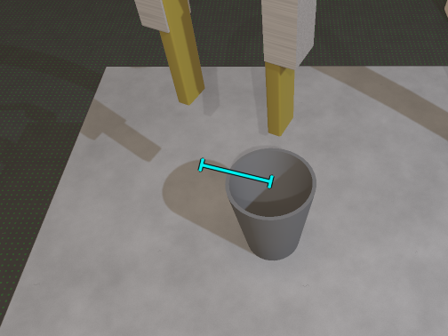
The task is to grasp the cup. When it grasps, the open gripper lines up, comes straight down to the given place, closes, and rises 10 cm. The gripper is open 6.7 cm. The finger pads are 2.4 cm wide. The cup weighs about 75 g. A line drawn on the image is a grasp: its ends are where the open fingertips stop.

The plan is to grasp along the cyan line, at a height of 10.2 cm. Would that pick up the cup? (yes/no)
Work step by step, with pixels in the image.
Open fingertips: (201, 164) and (270, 181)
Way in: clear.
Between the pads: nothing. They close 0.3 cm short of it.
Answer: no
